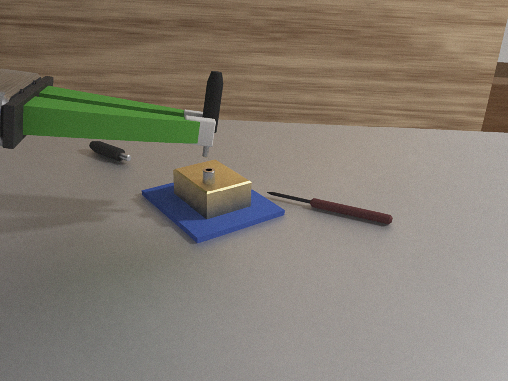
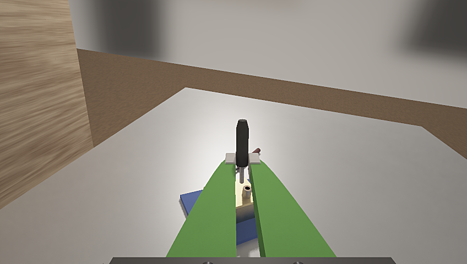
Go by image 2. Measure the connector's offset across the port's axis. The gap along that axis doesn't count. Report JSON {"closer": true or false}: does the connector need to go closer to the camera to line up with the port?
{"closer": false}
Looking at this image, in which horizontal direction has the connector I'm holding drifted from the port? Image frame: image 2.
To the left.
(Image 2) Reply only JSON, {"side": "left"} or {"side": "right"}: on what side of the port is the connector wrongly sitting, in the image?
{"side": "left"}
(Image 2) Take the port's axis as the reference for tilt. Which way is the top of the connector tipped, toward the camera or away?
away
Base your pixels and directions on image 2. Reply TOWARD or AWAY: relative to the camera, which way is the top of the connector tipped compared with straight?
AWAY
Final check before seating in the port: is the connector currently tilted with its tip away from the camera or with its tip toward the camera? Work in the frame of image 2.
It is tilted with its tip 7° toward the camera.
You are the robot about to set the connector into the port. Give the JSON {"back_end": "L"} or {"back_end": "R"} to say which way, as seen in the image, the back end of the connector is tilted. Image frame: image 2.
{"back_end": "L"}
